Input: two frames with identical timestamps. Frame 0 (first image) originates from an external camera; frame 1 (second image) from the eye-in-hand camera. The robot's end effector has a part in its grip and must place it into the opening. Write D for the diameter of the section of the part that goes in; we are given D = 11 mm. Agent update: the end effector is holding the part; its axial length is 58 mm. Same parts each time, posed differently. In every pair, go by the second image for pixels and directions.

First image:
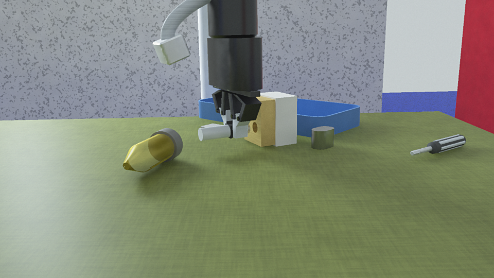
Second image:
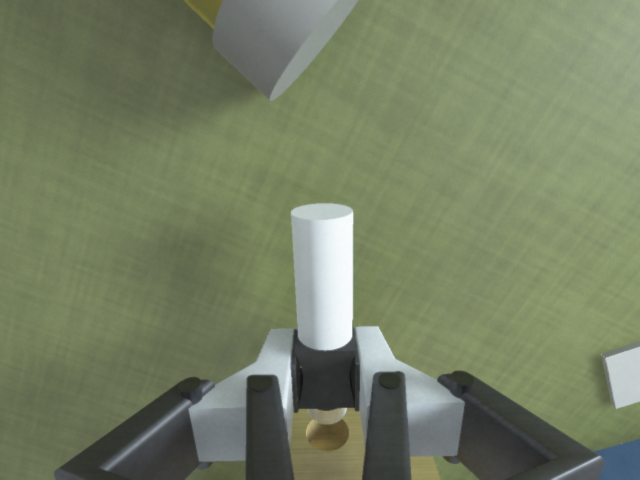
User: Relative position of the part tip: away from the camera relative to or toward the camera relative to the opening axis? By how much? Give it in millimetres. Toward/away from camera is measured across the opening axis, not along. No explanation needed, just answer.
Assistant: 0.0 mm
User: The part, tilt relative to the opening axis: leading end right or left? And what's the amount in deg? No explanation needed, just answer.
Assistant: 0°

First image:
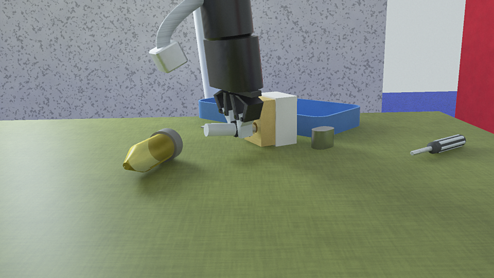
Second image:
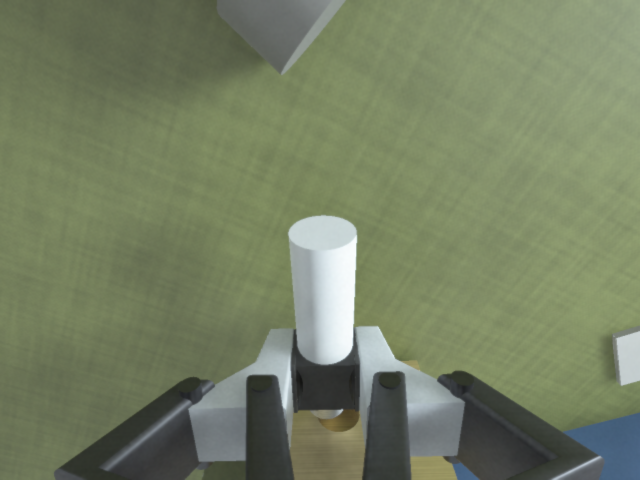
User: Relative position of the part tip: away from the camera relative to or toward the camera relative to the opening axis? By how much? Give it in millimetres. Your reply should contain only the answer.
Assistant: 0.9 mm away
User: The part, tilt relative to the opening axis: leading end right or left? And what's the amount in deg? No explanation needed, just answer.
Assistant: 0°

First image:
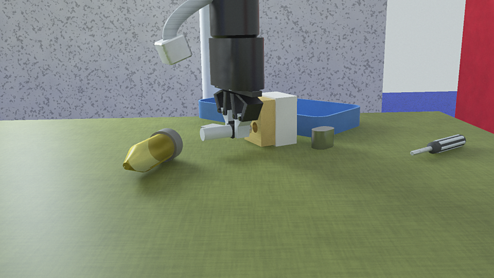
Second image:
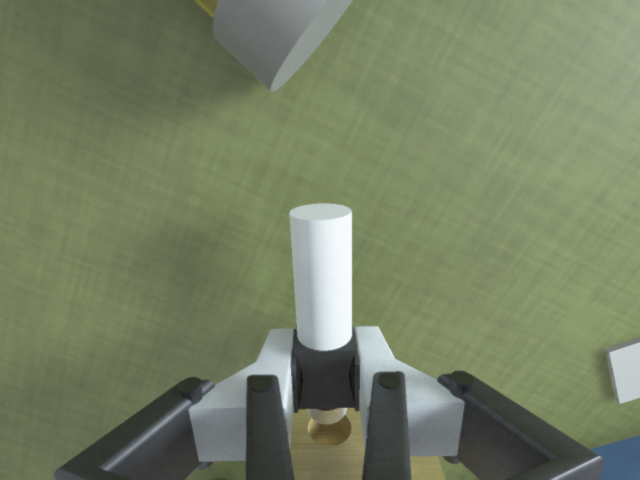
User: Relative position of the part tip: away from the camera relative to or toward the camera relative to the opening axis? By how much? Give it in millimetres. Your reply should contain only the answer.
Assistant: 0.1 mm away
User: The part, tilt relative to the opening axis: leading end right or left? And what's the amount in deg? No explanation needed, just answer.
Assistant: 0°

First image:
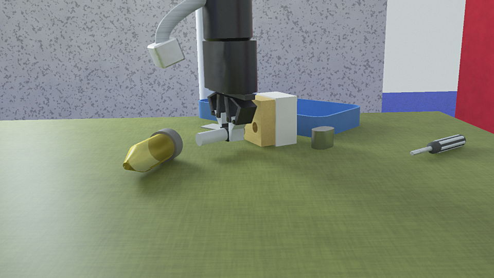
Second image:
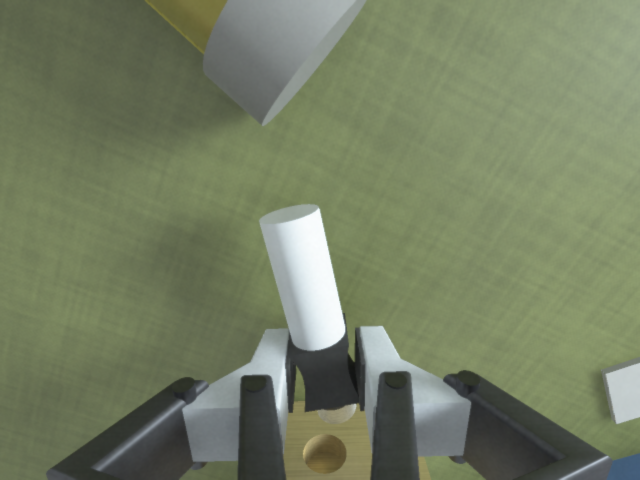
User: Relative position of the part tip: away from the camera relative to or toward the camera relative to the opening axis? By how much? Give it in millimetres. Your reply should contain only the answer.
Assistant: 2.5 mm away
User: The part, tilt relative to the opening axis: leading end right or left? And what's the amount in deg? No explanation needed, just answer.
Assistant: 10° right

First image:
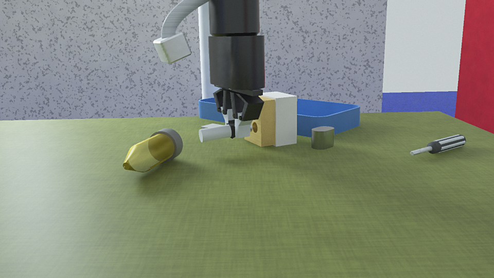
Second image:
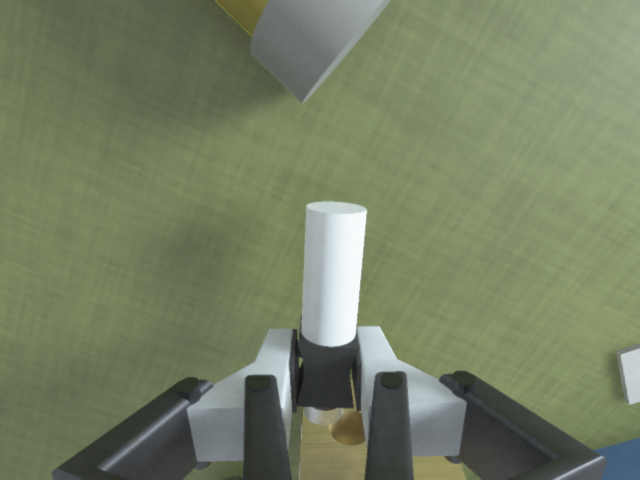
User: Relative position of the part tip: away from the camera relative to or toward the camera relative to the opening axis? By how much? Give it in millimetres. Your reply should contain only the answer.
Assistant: 3.3 mm toward
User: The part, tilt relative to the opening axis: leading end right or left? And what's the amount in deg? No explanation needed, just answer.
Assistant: 4° left

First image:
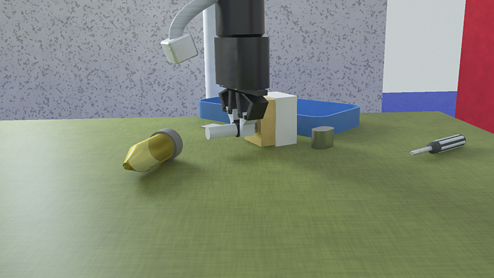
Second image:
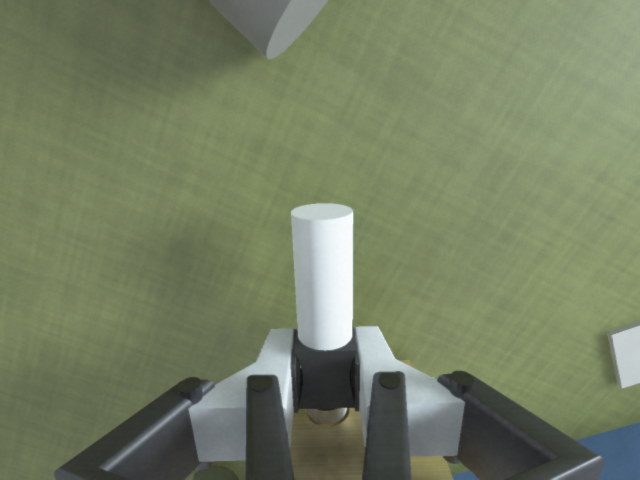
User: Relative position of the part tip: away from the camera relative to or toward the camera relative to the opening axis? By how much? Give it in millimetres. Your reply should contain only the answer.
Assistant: 0.4 mm toward
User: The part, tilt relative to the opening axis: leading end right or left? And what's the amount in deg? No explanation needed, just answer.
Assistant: 0°
